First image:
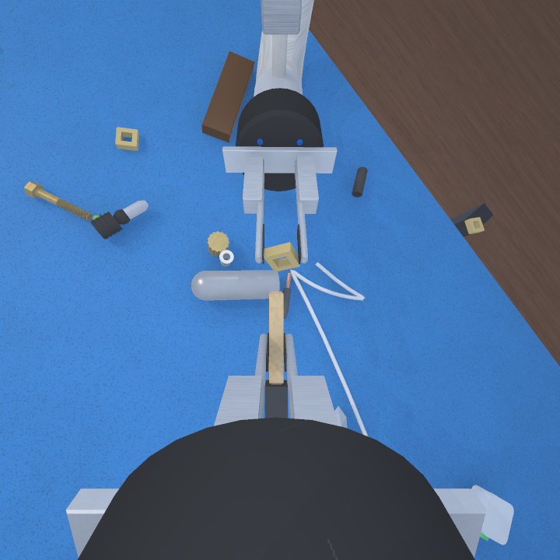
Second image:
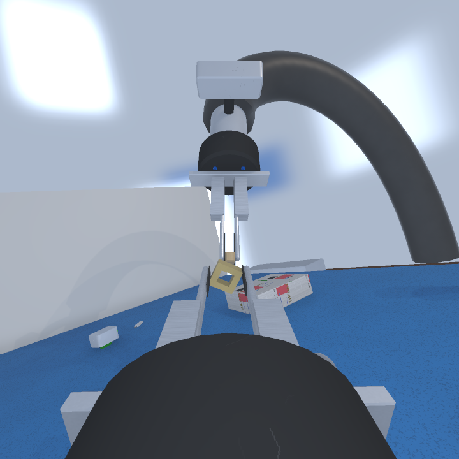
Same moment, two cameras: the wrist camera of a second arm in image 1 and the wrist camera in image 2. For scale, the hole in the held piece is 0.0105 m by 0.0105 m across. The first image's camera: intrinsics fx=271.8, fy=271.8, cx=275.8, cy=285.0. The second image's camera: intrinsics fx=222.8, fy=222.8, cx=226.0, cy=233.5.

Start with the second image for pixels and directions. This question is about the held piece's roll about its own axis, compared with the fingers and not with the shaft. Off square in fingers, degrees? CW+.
+25°
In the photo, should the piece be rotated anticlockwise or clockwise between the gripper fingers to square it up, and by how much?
It should be rotated 25° anticlockwise between the fingers.
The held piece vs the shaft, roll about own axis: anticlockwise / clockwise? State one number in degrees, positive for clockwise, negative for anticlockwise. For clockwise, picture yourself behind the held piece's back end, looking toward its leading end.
+24
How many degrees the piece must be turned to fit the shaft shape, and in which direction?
24° counterclockwise
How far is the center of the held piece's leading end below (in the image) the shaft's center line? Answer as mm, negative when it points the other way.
+16.0
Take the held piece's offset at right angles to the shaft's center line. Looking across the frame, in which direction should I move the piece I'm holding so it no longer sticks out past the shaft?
To the right.
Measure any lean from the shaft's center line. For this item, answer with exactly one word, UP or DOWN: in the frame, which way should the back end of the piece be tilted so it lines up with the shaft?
UP
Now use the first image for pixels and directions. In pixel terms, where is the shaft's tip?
[276, 291]
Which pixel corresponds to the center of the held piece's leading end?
[282, 262]
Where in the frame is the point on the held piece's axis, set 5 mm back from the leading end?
[282, 256]
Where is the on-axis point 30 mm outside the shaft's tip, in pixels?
[276, 245]
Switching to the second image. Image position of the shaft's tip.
[230, 256]
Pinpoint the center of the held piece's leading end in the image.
[225, 274]
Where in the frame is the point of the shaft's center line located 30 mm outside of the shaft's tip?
[230, 252]
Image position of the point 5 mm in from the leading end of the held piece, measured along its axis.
[225, 277]
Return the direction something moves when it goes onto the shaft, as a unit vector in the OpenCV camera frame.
[0.00, 0.19, 0.98]
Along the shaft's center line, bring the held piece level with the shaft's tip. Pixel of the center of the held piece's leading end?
[225, 274]
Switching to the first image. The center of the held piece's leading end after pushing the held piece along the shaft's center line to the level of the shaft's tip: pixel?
[282, 291]
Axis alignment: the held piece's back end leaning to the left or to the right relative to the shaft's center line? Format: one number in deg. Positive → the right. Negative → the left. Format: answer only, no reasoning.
+1
